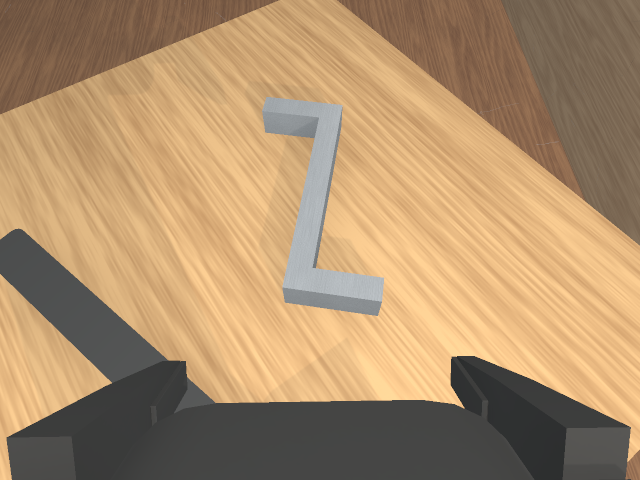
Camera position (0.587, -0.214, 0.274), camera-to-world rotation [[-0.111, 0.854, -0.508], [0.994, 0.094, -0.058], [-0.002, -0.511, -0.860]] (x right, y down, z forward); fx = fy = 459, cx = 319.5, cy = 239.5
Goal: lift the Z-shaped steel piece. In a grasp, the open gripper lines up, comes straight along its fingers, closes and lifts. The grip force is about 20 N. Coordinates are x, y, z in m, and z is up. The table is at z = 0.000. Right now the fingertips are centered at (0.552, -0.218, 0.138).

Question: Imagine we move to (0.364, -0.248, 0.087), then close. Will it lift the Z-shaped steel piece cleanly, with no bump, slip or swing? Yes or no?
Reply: No

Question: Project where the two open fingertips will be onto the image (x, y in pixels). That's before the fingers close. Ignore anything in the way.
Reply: (241, 76) and (369, 75)

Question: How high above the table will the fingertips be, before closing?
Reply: 0.087 m

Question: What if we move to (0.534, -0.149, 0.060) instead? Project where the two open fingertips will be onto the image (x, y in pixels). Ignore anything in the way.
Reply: (392, 396) and (562, 393)

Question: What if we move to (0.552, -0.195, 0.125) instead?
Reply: (271, 393) and (516, 389)

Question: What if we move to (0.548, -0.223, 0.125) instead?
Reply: (185, 371) and (423, 367)

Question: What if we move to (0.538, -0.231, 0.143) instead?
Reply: (155, 317) and (411, 313)
